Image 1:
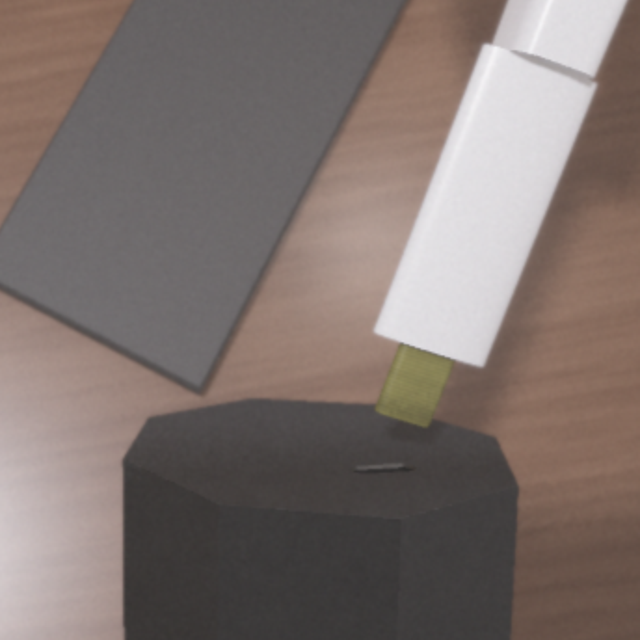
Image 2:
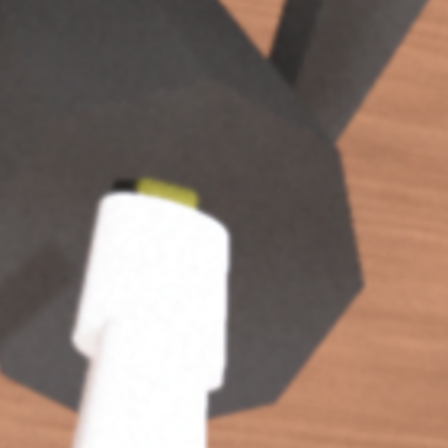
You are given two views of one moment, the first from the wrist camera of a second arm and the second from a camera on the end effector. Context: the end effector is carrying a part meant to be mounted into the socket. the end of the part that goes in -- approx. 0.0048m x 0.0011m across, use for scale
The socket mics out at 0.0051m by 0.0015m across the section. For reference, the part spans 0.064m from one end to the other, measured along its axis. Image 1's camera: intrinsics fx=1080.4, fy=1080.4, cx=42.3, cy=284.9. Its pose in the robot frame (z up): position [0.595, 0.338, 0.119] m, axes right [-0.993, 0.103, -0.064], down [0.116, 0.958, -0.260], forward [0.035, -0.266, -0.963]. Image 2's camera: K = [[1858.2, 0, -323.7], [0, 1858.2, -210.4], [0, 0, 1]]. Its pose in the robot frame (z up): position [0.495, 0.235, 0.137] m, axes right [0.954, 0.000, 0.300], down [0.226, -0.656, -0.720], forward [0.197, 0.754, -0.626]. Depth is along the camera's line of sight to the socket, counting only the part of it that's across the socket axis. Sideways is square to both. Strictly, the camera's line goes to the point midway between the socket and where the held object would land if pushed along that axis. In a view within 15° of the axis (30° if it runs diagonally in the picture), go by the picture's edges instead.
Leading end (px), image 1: (401, 418)
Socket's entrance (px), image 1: (383, 468)
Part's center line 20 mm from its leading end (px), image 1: (494, 181)
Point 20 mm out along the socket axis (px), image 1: (391, 230)
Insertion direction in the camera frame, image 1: [0.02, 0.99, 0.16]
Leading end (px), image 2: (166, 190)
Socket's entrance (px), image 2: (142, 191)
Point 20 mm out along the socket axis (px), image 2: (214, 322)
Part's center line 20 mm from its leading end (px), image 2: (153, 298)
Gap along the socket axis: 5.1 mm
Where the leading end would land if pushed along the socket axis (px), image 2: (149, 161)
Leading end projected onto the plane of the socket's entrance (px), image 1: (399, 479)

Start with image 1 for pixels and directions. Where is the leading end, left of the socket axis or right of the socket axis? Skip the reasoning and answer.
Right

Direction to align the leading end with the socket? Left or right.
Left

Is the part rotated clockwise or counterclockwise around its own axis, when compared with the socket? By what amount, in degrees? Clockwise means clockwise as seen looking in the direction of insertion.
2° clockwise

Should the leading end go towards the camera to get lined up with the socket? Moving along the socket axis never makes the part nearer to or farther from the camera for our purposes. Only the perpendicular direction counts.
No

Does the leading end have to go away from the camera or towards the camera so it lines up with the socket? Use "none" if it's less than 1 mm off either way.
Away

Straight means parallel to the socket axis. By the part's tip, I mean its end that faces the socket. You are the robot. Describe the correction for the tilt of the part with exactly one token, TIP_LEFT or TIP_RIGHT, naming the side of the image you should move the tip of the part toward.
TIP_RIGHT

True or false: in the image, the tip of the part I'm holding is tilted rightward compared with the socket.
False
